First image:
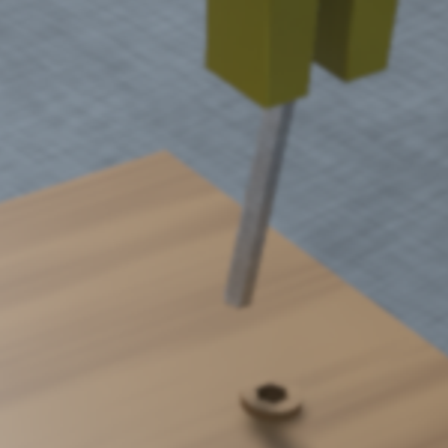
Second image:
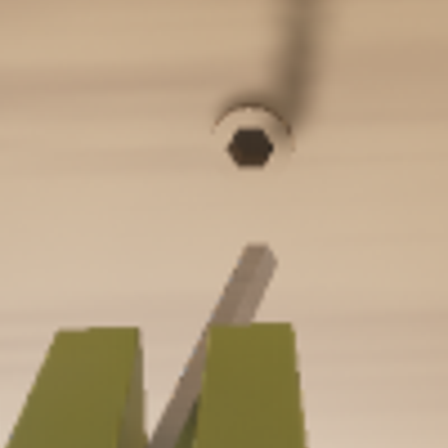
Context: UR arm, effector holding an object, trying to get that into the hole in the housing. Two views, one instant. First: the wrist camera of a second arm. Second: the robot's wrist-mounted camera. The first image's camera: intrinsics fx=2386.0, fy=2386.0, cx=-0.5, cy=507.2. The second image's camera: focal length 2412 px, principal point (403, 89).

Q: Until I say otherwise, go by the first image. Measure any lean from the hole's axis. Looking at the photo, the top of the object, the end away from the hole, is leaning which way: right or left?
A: right
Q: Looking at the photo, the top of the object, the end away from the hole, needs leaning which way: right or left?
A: left
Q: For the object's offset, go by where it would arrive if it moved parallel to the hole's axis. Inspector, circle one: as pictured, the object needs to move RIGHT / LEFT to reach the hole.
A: Right
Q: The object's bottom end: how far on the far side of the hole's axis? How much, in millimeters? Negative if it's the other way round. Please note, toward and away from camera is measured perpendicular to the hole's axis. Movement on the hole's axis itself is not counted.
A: 5.0
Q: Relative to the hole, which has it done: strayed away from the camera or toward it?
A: away
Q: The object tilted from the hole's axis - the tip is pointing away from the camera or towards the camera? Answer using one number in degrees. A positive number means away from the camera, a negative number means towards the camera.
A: -3
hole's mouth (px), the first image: (272, 393)
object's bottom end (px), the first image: (237, 302)
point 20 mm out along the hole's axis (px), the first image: (289, 260)
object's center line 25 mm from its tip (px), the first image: (274, 125)
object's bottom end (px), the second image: (258, 260)
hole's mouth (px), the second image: (250, 148)
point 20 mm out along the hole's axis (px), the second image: (236, 218)
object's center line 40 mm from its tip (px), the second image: (174, 440)
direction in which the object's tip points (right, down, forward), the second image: [0.10, -0.27, 0.96]
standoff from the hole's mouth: 9.9 mm
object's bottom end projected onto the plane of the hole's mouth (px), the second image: (264, 224)
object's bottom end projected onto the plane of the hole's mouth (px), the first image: (229, 366)
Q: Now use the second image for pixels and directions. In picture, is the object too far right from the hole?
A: Yes
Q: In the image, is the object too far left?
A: No
